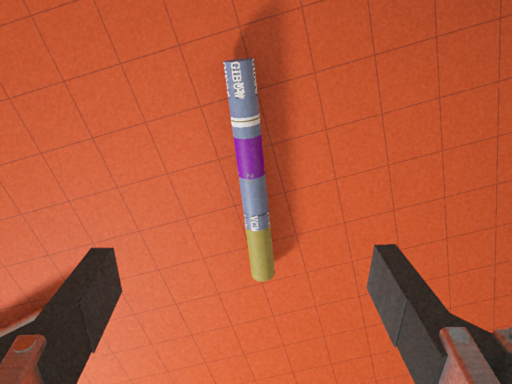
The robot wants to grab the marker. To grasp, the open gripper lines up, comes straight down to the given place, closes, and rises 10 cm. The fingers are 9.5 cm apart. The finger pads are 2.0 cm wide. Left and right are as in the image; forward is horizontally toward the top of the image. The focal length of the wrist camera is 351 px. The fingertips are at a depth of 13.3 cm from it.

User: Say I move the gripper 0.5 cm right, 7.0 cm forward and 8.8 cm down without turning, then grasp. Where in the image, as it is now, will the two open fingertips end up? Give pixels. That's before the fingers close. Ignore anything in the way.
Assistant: (160, 51) and (343, 53)

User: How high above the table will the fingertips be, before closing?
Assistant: 0.8 cm

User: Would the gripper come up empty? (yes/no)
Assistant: no

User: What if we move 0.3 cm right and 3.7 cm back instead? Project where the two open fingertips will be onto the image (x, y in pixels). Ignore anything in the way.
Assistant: (141, 341) and (365, 337)

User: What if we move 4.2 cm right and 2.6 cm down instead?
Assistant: (232, 231) and (443, 229)

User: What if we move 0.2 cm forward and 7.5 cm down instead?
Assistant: (161, 183) and (327, 182)

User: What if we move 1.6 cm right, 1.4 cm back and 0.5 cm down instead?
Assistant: (168, 288) and (399, 284)

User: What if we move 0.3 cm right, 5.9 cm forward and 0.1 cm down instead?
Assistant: (96, 111) and (405, 111)

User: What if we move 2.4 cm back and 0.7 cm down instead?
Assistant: (133, 305) and (356, 301)

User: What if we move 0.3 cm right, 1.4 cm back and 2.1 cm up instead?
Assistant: (114, 342) and (393, 337)
